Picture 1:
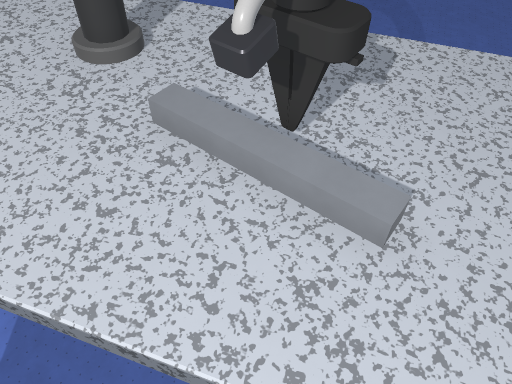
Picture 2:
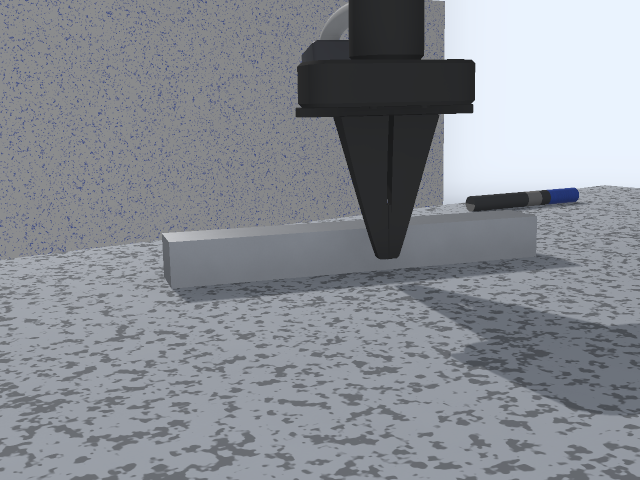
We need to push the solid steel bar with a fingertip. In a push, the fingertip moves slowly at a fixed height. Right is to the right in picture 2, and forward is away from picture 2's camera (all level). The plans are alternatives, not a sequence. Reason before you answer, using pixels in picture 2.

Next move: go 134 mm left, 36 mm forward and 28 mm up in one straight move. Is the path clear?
Path of the gripper's tip: [387, 258] to [189, 211]
Height above the table: 14 mm to 42 mm
After 49 mm, a finger hits the solid steel bar at [308, 232].
Answer: No.

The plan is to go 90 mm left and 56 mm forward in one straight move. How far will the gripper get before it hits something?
Path of the gripper's tip: [387, 258] to [256, 245]
Height above the table: 14 mm to 14 mm
After 34 mm, a finger hits the solid steel bar at [327, 230].
Answer: About 34 mm
